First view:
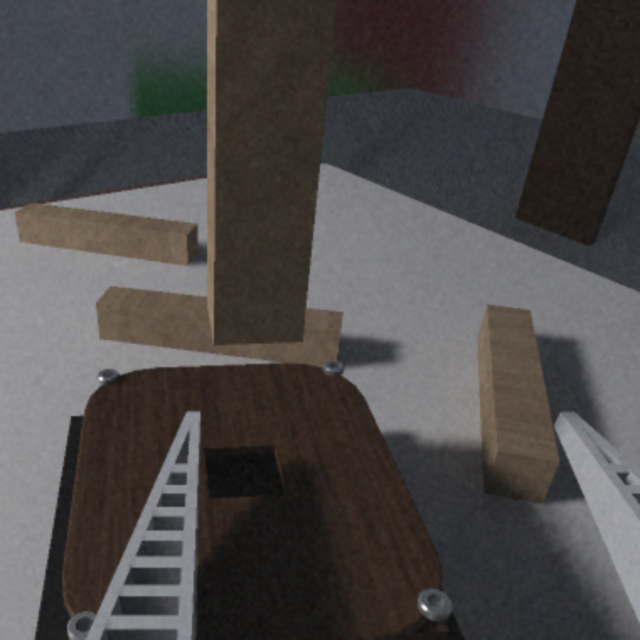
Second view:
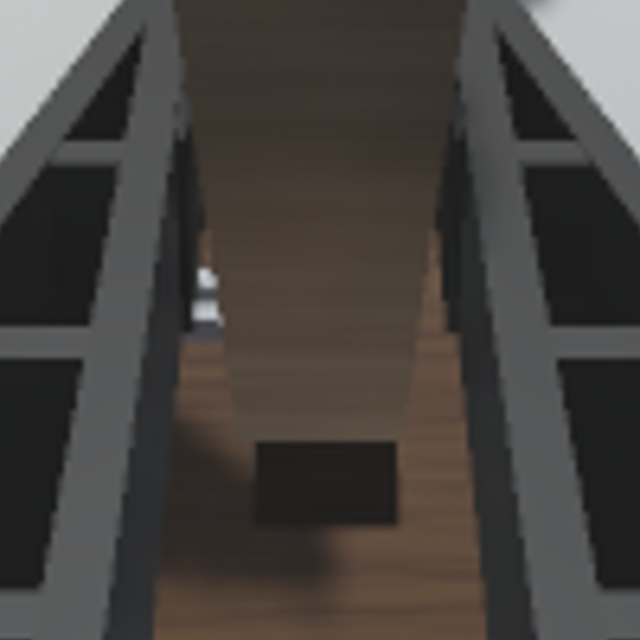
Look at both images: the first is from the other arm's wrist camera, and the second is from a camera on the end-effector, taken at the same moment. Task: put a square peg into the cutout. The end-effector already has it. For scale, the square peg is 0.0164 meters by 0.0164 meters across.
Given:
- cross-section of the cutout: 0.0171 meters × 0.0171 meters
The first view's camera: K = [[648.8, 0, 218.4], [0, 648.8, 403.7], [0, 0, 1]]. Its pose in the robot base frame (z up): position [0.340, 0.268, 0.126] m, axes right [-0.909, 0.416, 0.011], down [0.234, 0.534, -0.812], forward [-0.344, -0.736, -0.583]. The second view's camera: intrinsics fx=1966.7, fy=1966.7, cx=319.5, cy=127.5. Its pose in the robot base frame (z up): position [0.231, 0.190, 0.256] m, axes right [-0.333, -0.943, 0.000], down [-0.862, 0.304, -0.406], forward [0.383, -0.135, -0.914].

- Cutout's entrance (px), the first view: [243, 470]
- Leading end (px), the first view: [252, 322]
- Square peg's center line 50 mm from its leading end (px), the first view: [266, 21]
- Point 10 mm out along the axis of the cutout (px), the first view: [245, 436]
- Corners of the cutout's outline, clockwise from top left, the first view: [203, 448], [275, 445], [287, 494], [209, 498]
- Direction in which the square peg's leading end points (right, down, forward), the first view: [-0.01, 0.81, 0.58]
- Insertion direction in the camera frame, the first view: [-0.01, 0.81, 0.58]
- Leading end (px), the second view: [320, 360]
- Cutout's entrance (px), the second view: [326, 455]
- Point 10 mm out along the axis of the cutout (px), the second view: [326, 433]
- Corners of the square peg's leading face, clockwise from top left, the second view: [240, 283], [399, 283], [402, 440], [237, 440]
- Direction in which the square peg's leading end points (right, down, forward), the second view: [0.00, 0.41, 0.91]
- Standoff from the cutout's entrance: 38.6 mm
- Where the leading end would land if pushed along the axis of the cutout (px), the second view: [320, 457]
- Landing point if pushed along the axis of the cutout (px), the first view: [245, 472]
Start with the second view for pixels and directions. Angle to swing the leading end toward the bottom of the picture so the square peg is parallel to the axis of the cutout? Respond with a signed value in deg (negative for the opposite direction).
0.0
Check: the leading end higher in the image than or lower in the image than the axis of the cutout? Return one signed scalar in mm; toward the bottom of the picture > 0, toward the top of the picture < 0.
0.3
